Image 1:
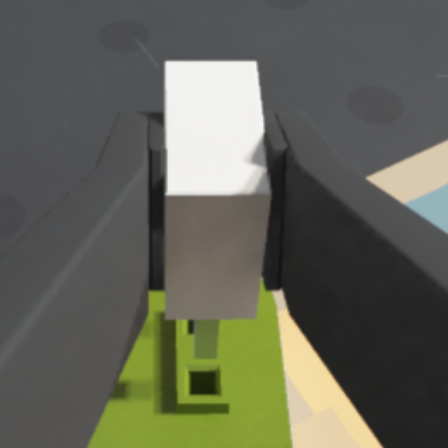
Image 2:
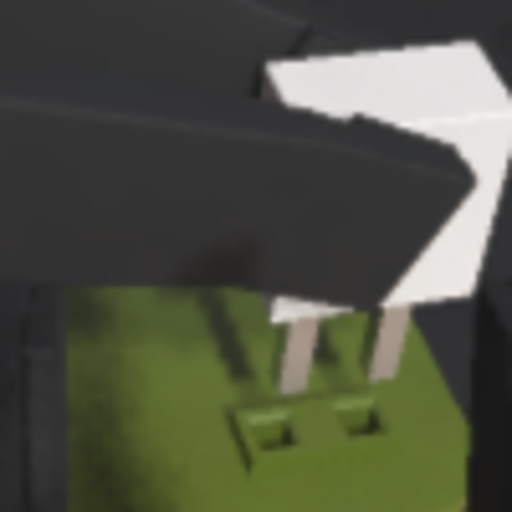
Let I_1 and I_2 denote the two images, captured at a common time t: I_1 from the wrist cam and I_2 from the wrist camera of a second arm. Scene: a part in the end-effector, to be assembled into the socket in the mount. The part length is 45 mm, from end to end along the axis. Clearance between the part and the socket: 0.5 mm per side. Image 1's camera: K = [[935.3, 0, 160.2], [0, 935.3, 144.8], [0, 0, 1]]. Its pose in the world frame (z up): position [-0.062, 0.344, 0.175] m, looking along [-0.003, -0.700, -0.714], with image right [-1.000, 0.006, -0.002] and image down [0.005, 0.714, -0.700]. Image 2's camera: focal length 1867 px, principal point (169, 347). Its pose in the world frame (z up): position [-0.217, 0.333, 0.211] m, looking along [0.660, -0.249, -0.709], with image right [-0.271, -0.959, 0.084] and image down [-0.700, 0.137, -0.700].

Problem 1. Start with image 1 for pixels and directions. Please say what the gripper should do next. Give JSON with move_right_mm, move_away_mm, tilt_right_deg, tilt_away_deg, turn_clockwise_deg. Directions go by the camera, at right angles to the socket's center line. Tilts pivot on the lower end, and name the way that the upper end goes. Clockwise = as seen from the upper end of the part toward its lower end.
{"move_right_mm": -0.1, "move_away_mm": -0.4, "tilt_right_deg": 0, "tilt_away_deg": 0, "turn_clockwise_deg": 0}

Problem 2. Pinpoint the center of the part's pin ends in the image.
(203, 318)

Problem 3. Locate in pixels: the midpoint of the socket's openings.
(201, 349)

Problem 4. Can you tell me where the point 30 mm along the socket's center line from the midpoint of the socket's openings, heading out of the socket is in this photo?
(207, 240)

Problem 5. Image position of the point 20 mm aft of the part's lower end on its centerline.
(207, 242)

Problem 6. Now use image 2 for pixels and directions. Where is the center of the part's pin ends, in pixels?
(331, 376)

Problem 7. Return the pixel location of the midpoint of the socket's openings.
(318, 424)

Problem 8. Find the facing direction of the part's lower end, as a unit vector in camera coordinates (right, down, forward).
[-0.08, 0.70, 0.71]

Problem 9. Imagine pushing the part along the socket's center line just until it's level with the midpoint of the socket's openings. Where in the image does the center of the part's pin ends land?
(321, 424)

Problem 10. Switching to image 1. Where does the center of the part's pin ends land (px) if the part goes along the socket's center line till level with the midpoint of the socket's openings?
(202, 347)
